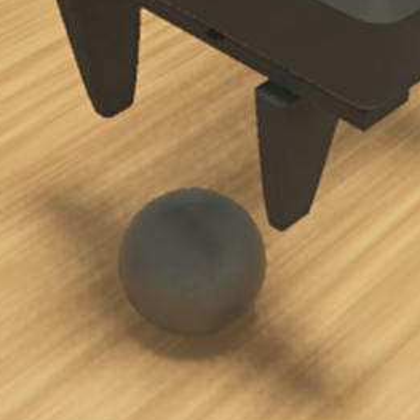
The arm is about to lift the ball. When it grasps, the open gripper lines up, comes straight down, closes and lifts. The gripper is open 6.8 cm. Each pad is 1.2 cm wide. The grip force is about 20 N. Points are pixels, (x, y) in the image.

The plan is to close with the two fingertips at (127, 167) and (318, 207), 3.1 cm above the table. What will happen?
The fingers miss it, and close on air.
